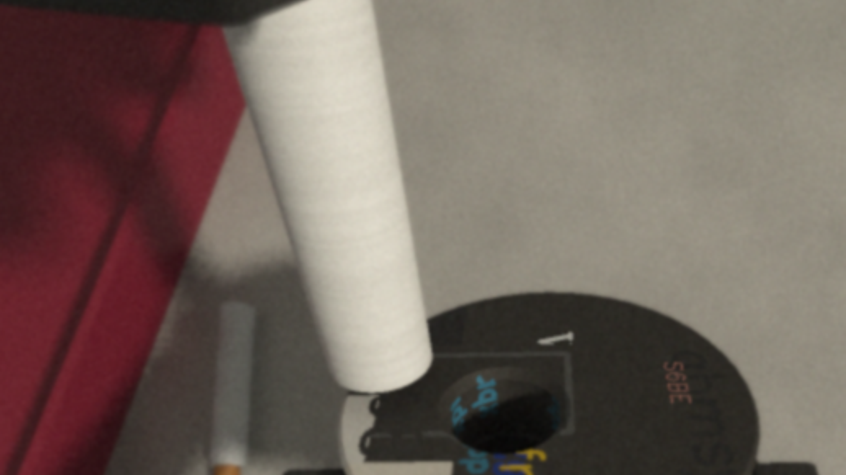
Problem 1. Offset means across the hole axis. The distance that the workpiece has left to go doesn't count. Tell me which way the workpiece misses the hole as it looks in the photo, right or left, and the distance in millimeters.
Left, 13.6 millimeters
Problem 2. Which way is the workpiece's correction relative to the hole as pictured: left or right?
Right
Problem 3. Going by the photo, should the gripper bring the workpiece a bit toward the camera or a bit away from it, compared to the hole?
A bit toward the camera, 8.3 mm.
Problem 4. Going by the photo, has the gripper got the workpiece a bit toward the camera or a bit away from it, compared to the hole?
A bit away from the camera, 8.3 mm.
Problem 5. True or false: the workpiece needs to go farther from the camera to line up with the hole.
False
